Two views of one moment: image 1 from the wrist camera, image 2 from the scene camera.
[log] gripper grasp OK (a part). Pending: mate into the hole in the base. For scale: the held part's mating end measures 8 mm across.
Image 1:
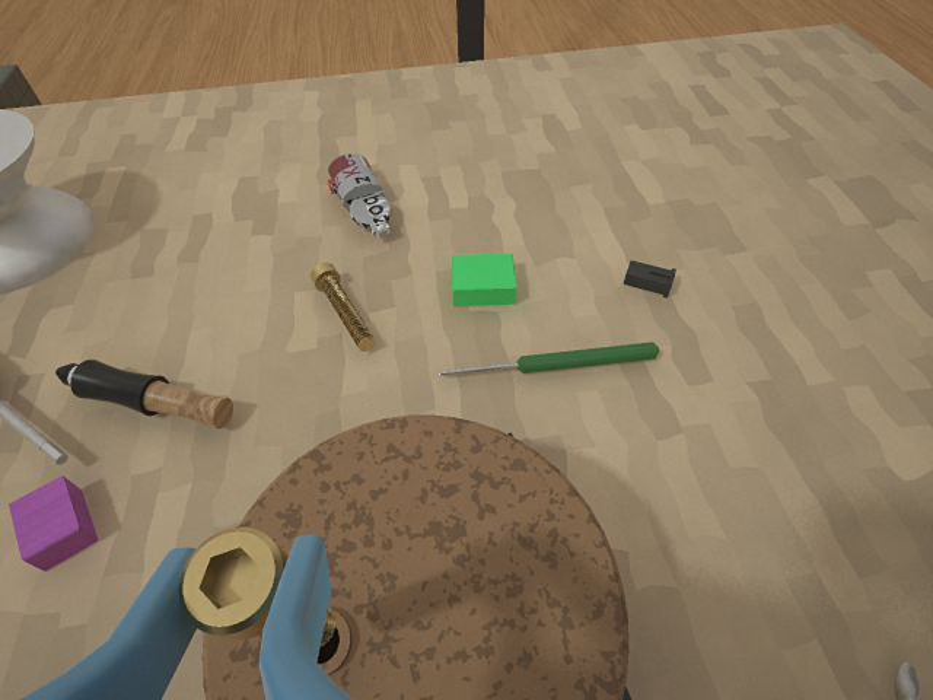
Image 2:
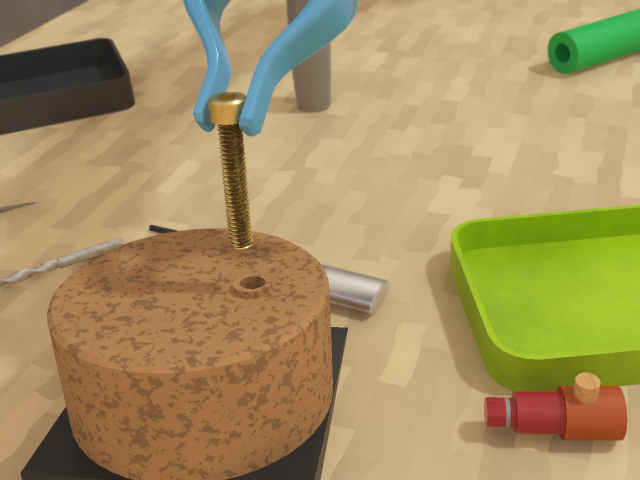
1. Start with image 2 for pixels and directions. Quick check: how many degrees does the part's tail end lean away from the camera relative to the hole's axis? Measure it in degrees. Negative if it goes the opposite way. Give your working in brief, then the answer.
If it were straight, the part would be seen about 64° from end-on
It's seen about 63° from end-on
Its tail end leans 64 - 63 = 1° closer to the camera, so its leading end points farther from the camera
Answer: -1
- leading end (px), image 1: (316, 626)
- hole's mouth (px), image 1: (319, 641)
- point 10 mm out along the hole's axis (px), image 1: (309, 637)
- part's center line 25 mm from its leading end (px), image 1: (284, 608)
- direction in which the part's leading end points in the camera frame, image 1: [-0.01, 0.53, 0.85]
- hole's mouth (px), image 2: (252, 282)
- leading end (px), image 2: (241, 245)
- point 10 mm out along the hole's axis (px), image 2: (250, 256)
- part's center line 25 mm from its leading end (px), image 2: (234, 175)
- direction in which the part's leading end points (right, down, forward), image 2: [0.04, 0.89, 0.45]
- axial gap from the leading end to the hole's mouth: 14.8 mm
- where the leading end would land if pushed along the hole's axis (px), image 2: (244, 283)
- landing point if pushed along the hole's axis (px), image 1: (329, 633)

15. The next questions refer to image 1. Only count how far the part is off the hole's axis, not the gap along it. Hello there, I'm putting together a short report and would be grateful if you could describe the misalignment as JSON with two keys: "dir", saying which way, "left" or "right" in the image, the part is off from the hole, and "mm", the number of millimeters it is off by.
{"dir": "right", "mm": 2.1}

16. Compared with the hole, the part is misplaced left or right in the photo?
Right

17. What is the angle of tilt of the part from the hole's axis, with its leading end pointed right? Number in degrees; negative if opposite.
0
